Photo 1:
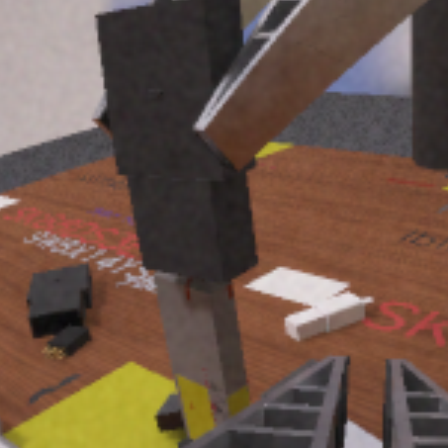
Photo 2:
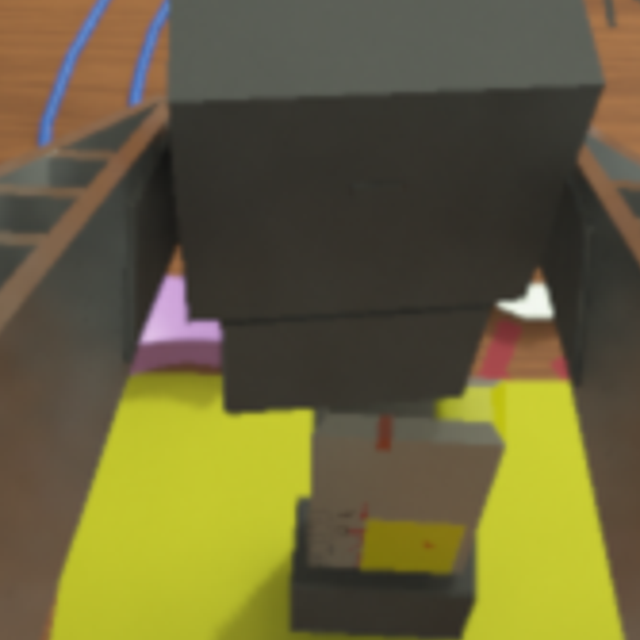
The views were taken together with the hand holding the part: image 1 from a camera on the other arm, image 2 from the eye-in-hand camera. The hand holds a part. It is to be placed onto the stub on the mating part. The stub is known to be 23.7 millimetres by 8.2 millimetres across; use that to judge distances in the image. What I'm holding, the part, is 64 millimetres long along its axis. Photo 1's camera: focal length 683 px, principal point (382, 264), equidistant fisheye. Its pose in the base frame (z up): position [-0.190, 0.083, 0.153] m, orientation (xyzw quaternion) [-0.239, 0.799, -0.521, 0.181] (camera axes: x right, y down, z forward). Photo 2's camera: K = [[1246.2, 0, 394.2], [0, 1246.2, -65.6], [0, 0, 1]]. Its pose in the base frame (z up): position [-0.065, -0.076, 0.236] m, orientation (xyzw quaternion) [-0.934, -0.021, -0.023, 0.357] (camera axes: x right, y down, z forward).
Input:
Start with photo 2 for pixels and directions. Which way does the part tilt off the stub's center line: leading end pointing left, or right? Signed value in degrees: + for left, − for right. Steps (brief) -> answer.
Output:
Leading end at (341, 353)
50 mm back along its center line: (371, 126)
If it were straight, that would be at (356, 125)
The difference has a component of 15.4 px right
At about 11.0 px/mm, that's 15.4 / 11.0 = 1.4 mm
Its top leans asin(1.4 / 50) = 2° that way, so its leading end points left
=> 2
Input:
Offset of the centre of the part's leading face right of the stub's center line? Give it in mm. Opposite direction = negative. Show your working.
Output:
Leading end at (341, 353), stub at (411, 400)
Gap along the axis ≈ 4.6 mm
Pushed straight on, it lands at (340, 369)
Its miss has a component of 73.6 px left
Scale that way ≈ 8.16 px/mm
Offset = 73.6 / 8.16 = 9.0 mm
=> -9.0
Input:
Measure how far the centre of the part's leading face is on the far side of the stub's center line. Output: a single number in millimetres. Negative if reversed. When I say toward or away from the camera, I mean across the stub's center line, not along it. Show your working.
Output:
Photo 2: leading end at (341, 353), stub at (411, 400)
Photo 1: leading end at (199, 266), stub at (190, 271)
Let g be the gap along the axis, d the offset away from photo 2's camera, and s the offset to the right in photo 2
s ≈ -9.0 mm
In photo 2 it looks 3.6 mm out along the axis: 0.37 g + 0.93 d + 0.07 s = 3.6
In photo 1 it looks 0.8 mm out along the axis: 0.93 g - 0.2 d + 0.32 s = 0.8
Solving: g = 4.5 mm, d = 2.7 mm
=> 2.7
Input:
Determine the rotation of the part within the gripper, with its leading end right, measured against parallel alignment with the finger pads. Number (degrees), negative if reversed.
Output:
-2
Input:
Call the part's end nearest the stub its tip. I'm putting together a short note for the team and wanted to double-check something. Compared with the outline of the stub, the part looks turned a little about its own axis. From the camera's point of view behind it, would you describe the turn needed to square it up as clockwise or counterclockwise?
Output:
Clockwise
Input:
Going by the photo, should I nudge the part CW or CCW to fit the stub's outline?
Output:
Nudge it 8° CW.
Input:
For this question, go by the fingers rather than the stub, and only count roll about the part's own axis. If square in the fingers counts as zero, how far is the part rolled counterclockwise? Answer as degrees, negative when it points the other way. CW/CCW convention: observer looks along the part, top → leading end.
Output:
8
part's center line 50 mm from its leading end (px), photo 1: (170, 63)
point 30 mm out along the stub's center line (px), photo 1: (174, 160)
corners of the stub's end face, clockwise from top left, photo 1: (161, 266), (173, 261), (220, 276), (208, 282)
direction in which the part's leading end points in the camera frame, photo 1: [0.06, 0.93, 0.37]
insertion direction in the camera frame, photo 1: [0.04, 0.92, 0.39]
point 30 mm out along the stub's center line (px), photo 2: (430, 288)
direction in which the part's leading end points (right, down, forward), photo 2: [-0.09, 0.66, 0.74]
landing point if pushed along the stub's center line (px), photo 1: (201, 283)
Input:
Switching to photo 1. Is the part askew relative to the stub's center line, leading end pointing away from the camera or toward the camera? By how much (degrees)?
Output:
toward, 1°
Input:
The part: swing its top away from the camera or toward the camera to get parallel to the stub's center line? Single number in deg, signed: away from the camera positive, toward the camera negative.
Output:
-1
